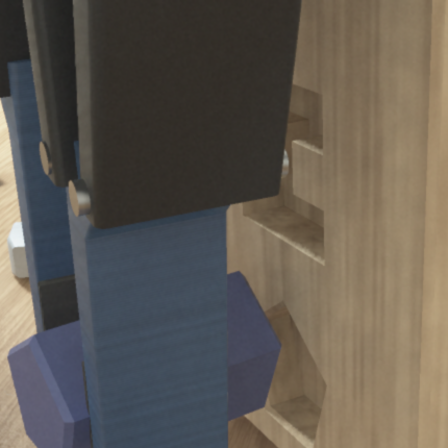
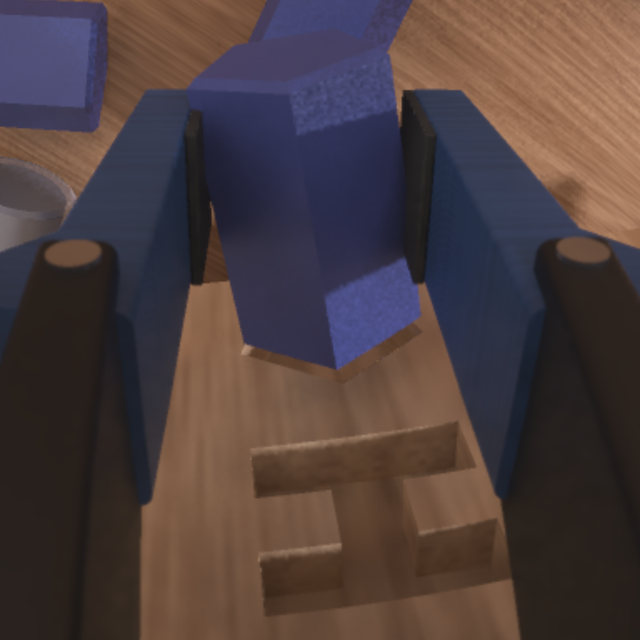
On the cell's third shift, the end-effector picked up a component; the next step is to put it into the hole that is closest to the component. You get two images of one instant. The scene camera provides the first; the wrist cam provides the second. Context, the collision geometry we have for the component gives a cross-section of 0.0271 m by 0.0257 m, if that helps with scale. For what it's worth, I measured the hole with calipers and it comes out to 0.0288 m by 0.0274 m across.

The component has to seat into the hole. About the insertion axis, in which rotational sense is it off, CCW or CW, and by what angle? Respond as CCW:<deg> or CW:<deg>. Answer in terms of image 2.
CW:4.2

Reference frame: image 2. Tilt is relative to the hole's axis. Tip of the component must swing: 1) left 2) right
1

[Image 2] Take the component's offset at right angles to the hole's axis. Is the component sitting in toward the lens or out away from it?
in

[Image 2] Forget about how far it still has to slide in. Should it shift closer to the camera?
No

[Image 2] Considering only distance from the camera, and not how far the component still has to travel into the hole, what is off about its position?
It is too close to the camera
